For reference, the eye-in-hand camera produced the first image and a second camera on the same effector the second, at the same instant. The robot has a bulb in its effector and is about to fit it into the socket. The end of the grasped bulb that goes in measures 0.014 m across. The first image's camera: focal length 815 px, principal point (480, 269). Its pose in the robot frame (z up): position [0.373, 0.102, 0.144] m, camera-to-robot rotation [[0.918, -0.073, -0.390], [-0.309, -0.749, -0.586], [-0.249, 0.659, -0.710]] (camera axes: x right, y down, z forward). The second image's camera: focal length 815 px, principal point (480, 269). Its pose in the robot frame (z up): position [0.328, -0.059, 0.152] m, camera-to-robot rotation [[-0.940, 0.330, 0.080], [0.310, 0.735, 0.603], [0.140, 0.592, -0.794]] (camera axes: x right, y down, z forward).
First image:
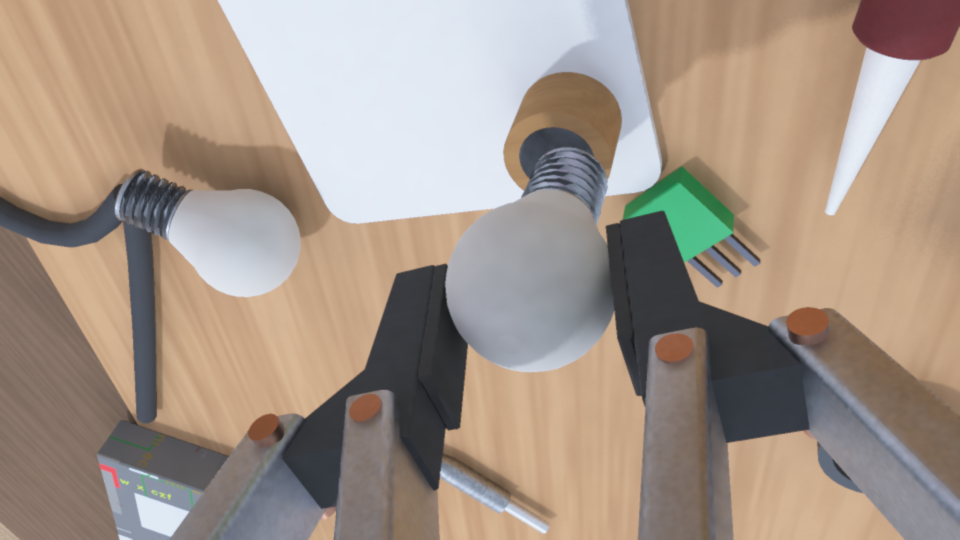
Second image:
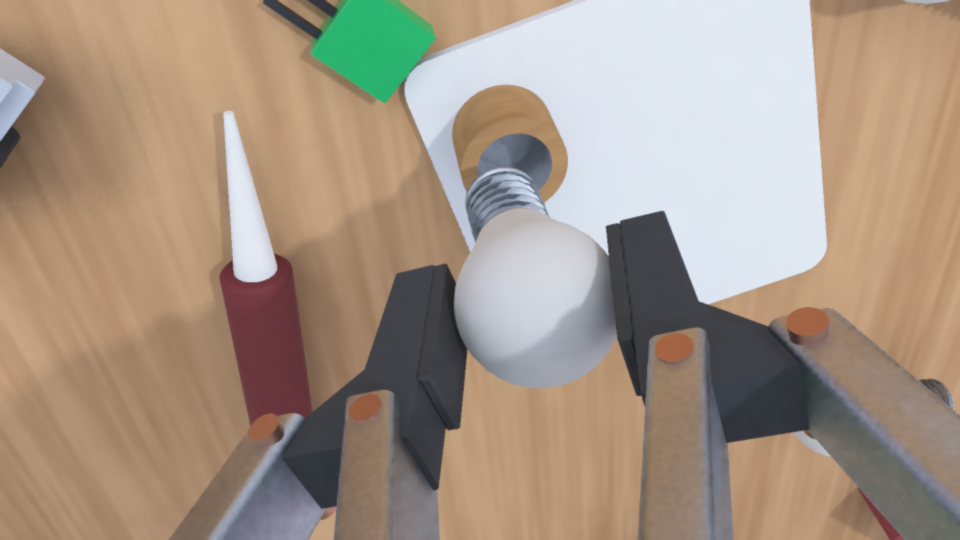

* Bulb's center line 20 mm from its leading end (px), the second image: (524, 263)
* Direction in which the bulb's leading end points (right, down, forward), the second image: [-0.17, -0.62, 0.77]

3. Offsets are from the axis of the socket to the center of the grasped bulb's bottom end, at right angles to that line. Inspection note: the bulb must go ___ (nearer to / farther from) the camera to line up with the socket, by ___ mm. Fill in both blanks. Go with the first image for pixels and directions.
Farther from, 2.4 mm

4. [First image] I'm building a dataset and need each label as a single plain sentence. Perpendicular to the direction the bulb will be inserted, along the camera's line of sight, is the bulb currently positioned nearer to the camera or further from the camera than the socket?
It is positioned nearer to the camera.
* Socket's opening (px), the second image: (514, 167)

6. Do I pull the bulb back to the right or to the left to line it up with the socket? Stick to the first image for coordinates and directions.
left
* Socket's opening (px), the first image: (556, 160)

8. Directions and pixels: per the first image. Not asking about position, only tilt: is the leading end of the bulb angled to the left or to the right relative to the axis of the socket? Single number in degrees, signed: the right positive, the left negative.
2

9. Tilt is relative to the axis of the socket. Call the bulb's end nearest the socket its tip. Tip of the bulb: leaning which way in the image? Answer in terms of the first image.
Right
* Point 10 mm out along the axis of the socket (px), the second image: (524, 195)
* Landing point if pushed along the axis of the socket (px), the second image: (494, 177)
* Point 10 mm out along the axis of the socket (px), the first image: (546, 191)
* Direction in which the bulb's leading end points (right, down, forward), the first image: [0.28, -0.63, 0.73]
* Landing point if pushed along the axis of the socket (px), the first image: (577, 155)
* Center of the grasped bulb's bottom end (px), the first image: (570, 178)
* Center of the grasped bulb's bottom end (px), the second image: (500, 197)

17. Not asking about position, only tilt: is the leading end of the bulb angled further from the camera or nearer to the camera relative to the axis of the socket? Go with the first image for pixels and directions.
Further

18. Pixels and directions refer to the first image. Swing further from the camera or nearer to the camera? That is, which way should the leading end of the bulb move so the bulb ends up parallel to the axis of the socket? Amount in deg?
2° nearer
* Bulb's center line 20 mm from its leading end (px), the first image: (546, 245)
